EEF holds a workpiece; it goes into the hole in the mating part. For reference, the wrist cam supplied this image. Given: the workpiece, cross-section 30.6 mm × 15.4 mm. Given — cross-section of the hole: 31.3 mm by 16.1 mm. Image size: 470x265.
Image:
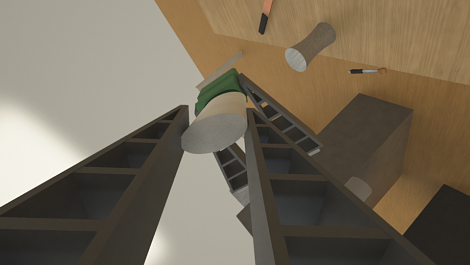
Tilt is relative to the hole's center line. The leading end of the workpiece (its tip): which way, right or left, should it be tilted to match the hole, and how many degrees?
Left, 3.8°

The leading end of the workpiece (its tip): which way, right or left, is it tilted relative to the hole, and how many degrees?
Right, 3.8°

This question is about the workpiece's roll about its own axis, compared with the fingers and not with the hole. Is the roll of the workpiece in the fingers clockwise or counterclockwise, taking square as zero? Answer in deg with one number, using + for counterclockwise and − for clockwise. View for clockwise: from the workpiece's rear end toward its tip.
25.3

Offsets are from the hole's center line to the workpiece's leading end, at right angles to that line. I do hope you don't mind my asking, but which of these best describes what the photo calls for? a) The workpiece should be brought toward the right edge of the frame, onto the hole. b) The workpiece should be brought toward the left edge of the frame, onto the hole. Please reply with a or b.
b

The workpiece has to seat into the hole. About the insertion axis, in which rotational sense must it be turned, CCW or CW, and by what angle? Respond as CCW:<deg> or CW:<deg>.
CCW:10.9

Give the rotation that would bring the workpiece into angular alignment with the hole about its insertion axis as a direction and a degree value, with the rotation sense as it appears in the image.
anticlockwise 10.9 deg

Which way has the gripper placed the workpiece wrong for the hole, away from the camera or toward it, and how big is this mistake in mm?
Toward the camera, 1.9 mm.

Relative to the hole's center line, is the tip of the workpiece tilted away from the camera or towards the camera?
Away

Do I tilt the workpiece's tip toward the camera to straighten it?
Yes.
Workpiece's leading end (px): [225, 105]
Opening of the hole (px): [221, 104]
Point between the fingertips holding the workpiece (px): [217, 121]
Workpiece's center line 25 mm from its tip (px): [221, 113]
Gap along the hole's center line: 6.7 mm
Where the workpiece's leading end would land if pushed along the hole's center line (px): [225, 102]
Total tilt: 8.5°
